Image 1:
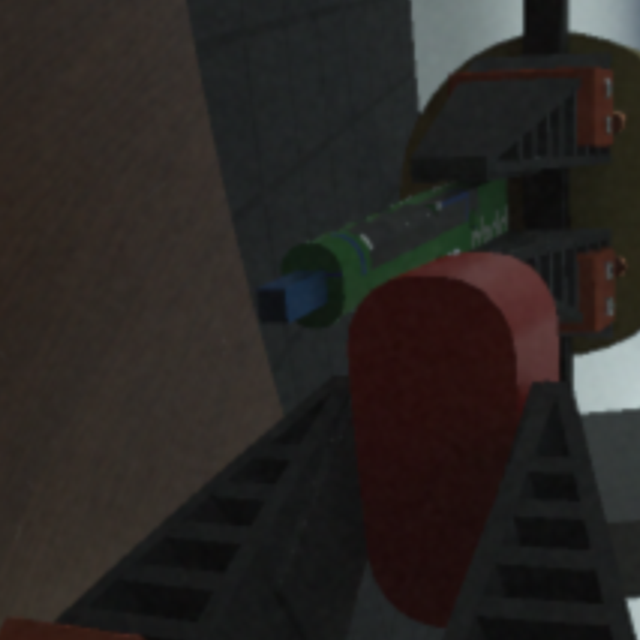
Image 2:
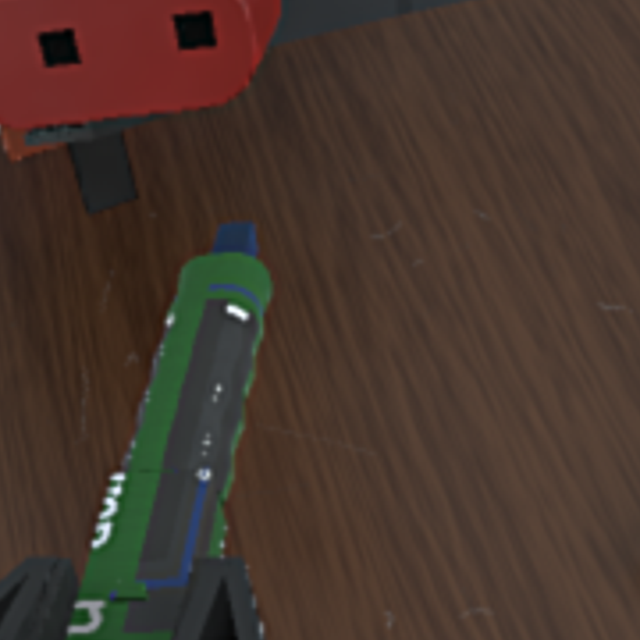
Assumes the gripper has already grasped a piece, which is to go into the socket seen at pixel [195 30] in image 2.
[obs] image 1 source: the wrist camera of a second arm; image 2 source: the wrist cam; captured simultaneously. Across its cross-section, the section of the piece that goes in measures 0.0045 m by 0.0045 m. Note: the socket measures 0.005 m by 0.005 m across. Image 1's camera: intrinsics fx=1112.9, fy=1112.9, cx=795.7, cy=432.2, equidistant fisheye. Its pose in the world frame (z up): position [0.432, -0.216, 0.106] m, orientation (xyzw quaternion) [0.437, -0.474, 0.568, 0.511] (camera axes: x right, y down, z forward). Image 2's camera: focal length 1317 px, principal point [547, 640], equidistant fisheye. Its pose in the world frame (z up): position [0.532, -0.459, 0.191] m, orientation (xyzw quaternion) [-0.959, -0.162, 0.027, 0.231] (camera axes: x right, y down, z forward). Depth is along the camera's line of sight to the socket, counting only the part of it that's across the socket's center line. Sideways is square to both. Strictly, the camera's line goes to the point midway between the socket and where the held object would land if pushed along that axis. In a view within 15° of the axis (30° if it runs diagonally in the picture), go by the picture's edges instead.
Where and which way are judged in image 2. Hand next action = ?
Swing the piece's back end 2° left, pivoting on its tip. Move the piece 16.5 mm left and 25.5 mm towards the camera. Then guide it straight in.
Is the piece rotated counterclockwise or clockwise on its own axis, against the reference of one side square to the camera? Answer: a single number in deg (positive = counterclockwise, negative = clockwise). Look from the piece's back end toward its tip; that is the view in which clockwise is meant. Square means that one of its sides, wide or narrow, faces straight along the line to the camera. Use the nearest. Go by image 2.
23
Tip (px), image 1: [271, 306]
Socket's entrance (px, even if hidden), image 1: [492, 313]
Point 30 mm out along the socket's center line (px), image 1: [557, 272]
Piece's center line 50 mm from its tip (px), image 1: [411, 237]
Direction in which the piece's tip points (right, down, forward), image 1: [-0.04, 0.33, -0.94]
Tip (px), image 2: [239, 235]
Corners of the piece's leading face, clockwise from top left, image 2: [220, 223], [253, 220], [258, 248], [226, 250]
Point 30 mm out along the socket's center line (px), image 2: [130, 141]
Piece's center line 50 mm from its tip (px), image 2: [173, 489]
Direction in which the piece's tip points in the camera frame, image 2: [-0.03, -0.77, 0.64]
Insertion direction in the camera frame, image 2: [0.01, -0.75, 0.66]
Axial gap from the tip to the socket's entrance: 0.3 mm
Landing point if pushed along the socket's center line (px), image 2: [239, 234]
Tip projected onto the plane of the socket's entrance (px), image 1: [270, 306]
